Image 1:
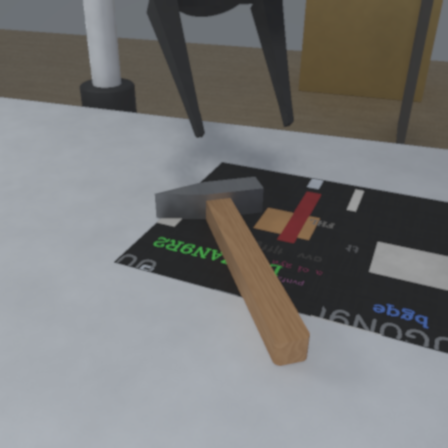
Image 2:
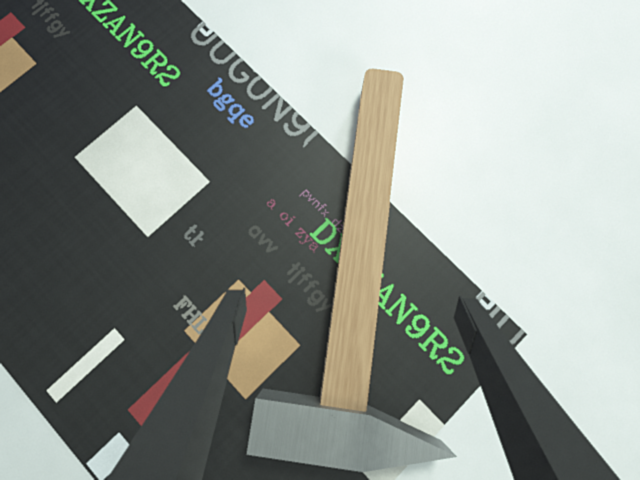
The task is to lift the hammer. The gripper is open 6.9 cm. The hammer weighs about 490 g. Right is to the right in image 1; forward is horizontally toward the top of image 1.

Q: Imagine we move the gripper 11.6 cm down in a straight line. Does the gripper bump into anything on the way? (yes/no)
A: yes
